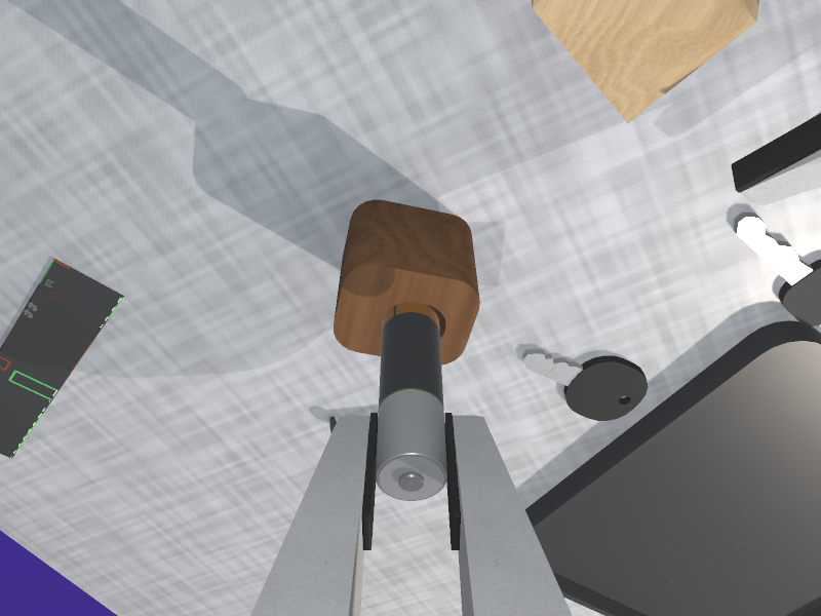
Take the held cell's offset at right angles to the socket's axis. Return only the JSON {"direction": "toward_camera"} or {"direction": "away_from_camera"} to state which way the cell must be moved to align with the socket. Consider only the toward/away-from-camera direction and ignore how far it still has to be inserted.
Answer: {"direction": "away_from_camera"}
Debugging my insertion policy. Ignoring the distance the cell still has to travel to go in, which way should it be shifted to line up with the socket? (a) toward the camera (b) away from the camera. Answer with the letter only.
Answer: b
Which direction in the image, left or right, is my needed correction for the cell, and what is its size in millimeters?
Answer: Right, 2 mm
